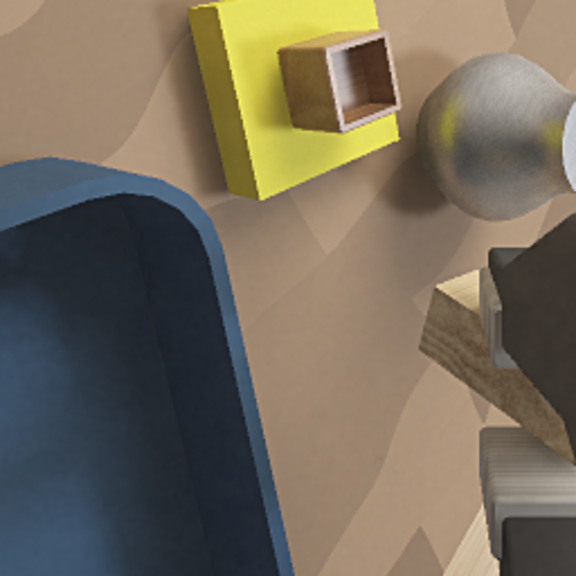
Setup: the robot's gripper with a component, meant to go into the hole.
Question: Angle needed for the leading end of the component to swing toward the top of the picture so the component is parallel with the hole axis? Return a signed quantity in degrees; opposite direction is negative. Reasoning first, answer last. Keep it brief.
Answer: Leading end at [448, 308]
10 mm back along its center line: [494, 339]
If it were straight, that would be at [494, 322]
The difference has a component of 18.4 px toward the bottom of the picture
At about 6.46 px/mm, that's 18.4 / 6.46 = 2.8 mm
Its back end leans asin(2.8 / 10) = 16° that way, so its leading end points toward the top of the picture
Final answer: -16

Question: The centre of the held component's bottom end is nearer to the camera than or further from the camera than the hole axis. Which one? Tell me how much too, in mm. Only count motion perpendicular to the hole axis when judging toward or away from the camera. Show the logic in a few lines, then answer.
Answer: Leading end at [448, 308], hole at [365, 80]
Gap along the axis ≈ 18.3 mm
Pushed straight in, it lands at [375, 286]
Its miss has a component of 45.0 px further from the camera
Scale that way ≈ 3.97 px/mm
Offset = 45.0 / 3.97 = 11.3 mm
Final answer: further, 11.3 mm

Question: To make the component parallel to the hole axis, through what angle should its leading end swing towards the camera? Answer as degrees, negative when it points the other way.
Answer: -9

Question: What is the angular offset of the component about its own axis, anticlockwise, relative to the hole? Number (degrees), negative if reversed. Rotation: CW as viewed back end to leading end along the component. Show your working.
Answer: Across its leading end, its midline runs from [440, 338] to [456, 277]
Matched to the hole, that would run from [445, 335] to [450, 280]
So it's rolled about 14° clockwise
Final answer: -14

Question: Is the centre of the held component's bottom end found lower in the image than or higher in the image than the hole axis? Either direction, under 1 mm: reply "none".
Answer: lower

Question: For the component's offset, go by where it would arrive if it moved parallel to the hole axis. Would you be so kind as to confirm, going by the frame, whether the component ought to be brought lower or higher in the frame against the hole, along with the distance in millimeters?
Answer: Higher, 37.1 mm

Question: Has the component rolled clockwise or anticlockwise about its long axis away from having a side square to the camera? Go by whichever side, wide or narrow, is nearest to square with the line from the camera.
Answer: anticlockwise
